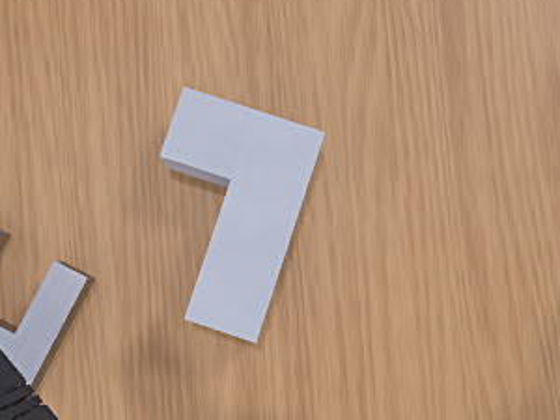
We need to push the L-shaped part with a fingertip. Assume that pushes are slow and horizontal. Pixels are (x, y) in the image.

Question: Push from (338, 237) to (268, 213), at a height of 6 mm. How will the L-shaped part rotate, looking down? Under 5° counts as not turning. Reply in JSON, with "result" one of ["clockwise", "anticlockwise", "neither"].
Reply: {"result": "neither"}
